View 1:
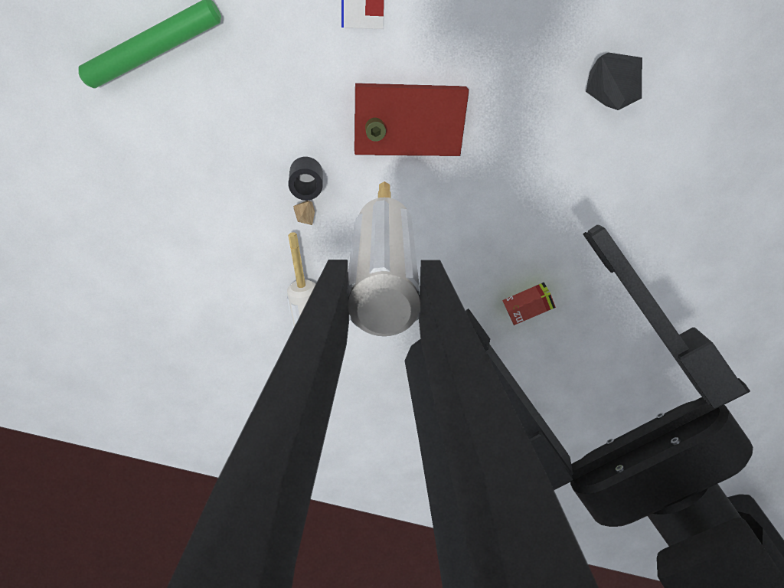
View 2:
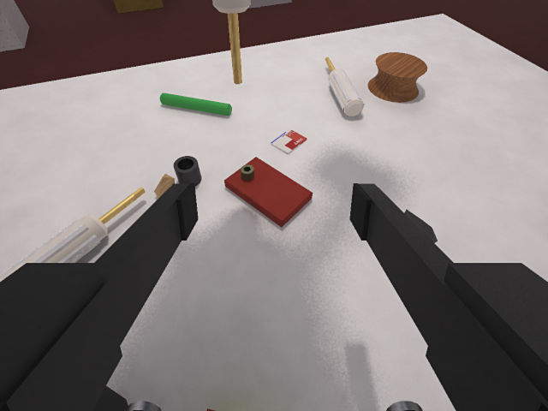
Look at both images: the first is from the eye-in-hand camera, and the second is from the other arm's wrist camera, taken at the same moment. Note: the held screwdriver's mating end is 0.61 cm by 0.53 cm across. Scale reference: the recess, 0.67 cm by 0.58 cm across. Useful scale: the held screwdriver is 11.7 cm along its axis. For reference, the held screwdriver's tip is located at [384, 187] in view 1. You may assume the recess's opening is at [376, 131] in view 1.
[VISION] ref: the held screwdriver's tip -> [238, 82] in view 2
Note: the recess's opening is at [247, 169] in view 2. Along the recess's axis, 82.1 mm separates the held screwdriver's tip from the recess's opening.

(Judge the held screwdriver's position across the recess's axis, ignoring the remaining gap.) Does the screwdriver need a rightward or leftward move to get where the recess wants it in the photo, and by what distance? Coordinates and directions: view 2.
Rightward, 1 mm
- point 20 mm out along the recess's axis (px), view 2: [245, 152]
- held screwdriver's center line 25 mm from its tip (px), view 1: [384, 204]
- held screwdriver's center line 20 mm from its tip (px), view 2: [235, 52]
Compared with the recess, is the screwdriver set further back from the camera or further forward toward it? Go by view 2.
Further back
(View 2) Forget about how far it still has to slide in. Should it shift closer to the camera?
Yes
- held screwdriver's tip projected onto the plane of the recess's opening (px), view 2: [245, 167]
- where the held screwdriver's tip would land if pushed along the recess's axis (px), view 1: [371, 130]
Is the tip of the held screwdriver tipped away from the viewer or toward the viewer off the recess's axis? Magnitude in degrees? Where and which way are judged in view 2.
8° toward
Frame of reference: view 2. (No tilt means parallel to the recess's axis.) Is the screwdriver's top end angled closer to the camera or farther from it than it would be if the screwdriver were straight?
It's angled farther from the camera.
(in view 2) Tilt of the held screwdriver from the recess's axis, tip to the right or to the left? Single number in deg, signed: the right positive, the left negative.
-1
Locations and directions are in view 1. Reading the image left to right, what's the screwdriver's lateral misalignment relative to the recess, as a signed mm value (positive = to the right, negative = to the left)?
-2 mm
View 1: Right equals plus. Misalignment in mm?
-2 mm
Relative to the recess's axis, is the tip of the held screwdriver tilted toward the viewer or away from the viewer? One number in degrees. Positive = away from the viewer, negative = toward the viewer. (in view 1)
7
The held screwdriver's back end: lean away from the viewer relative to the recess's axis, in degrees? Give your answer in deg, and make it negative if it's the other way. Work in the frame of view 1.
-7
